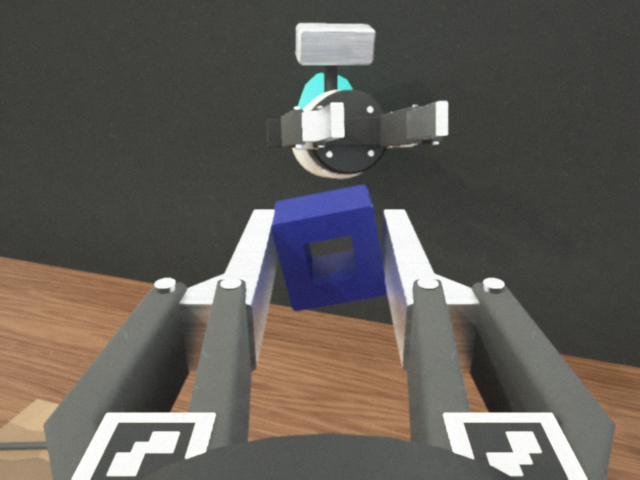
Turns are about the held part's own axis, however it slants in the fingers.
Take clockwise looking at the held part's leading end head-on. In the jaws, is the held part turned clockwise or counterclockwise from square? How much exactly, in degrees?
Clockwise, 11°
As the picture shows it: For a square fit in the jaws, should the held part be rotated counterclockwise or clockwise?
Clockwise
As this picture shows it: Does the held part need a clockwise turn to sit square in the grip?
Yes
